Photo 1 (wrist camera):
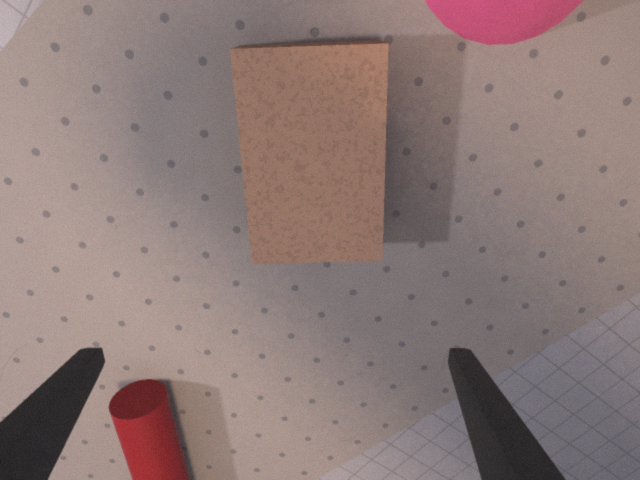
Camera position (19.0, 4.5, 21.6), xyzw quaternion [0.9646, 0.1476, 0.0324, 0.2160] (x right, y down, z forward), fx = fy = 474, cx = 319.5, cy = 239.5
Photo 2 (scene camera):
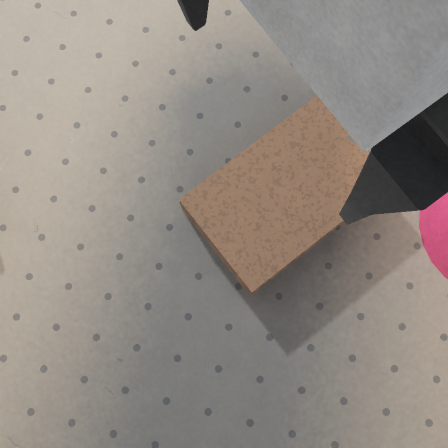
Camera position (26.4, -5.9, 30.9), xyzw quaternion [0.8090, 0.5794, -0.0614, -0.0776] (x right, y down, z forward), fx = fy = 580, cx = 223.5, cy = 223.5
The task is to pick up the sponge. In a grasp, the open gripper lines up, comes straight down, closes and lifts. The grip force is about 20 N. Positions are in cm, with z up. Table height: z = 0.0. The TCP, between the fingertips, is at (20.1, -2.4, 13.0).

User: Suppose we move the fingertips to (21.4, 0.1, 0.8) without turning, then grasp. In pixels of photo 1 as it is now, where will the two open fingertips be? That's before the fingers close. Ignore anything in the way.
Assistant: (254, 141) and (431, 141)

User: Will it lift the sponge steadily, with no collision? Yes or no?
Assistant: No
